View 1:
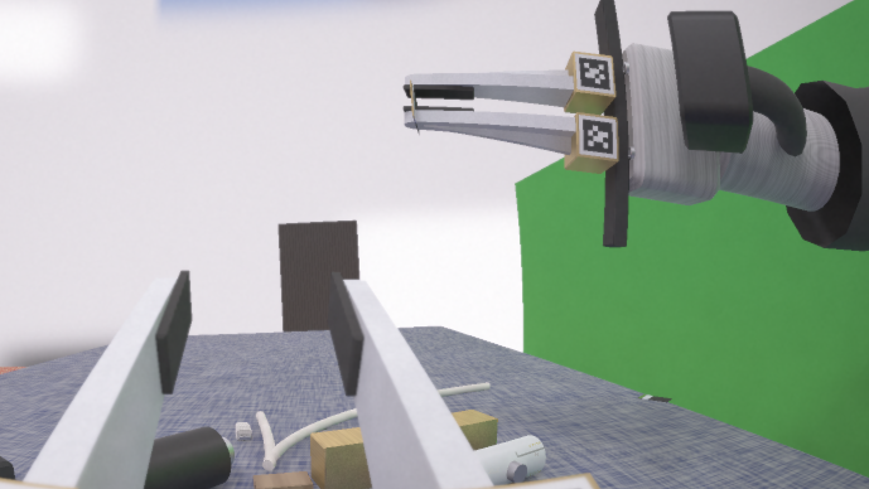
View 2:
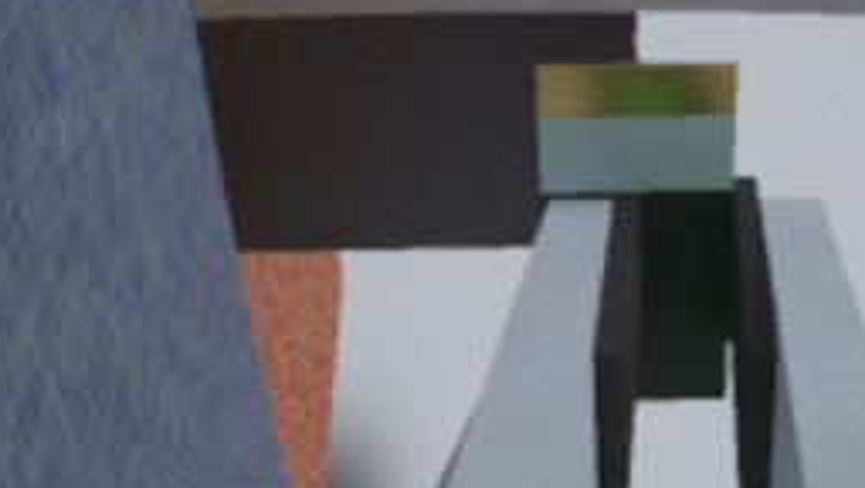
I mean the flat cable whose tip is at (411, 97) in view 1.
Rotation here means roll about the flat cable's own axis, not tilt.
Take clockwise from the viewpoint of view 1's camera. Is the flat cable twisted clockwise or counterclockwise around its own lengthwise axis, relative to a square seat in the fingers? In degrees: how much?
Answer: 5 deg counterclockwise
